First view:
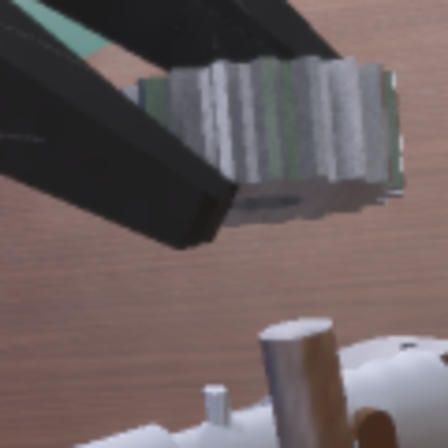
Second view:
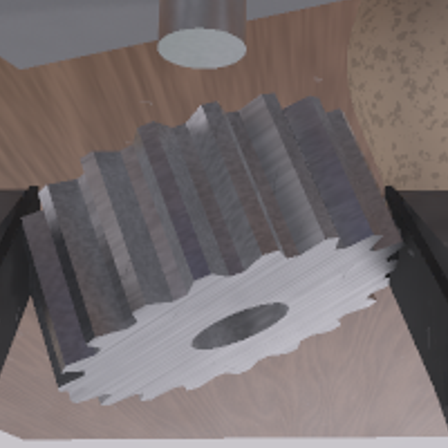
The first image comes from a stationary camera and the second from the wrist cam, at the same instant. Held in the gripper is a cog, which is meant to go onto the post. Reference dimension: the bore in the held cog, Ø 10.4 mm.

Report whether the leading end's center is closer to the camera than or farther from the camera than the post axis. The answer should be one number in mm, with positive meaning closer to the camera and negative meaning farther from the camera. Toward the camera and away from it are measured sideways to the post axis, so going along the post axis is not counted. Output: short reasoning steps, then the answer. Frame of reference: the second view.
The second view: leading end at [189, 194], post at [201, 49]
The first view: leading end at [264, 203], post at [295, 329]
Let g be the gap along the axis, d the offset away from the second view's camera, and s the offset to the right in the second view
s ≈ -1.0 mm
In the second view it looks 15.3 mm out along the axis: 0.89 g + 0.45 d = 15.3
In the first view it looks -1.1 mm across the axis (right is positive): 0.86 d + 0.51 s = -1.1
Solving: g = 17.5 mm, d = -0.7 mm
Answer: 0.7
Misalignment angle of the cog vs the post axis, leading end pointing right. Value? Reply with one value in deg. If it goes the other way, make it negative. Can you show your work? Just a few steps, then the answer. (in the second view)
Leading end at [189, 194]
10 mm back along its center line: [222, 278]
If it were straight, that would be at [187, 286]
The difference has a component of 34.6 px right
At about 9.82 px/mm, that's 34.6 / 9.82 = 3.5 mm
Its rear end leans asin(3.5 / 10) = 20° that way, so its leading end points left
Answer: -20
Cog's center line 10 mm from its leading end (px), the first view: [257, 127]
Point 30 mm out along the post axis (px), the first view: [255, 107]
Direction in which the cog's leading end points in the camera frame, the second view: [-0.36, -0.83, 0.42]
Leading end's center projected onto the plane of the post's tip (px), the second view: [193, 46]
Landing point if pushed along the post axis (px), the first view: [287, 331]
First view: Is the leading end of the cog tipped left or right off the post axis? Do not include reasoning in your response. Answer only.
Left
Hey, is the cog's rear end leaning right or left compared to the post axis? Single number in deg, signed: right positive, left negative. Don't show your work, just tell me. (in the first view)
5
